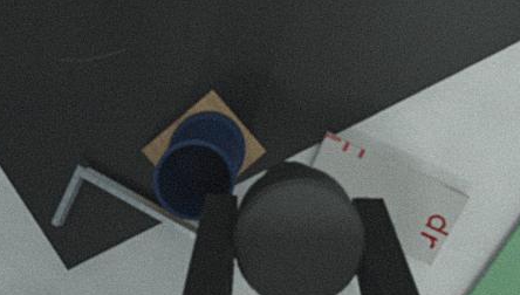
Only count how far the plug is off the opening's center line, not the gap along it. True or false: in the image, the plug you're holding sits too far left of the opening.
False
